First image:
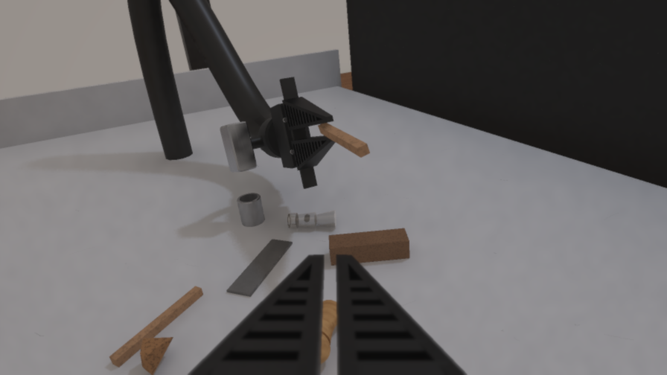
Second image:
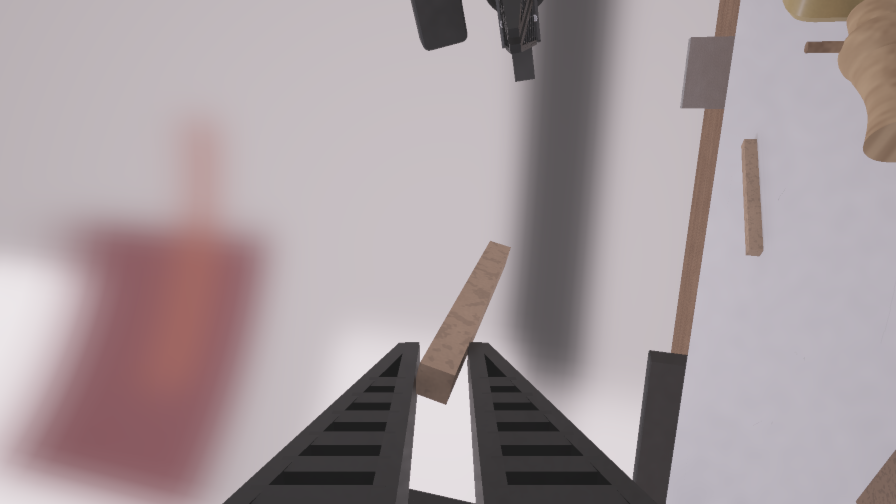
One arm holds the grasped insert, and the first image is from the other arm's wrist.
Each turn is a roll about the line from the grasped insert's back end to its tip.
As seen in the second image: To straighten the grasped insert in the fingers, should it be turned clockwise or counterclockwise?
counterclockwise
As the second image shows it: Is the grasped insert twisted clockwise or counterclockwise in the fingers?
clockwise
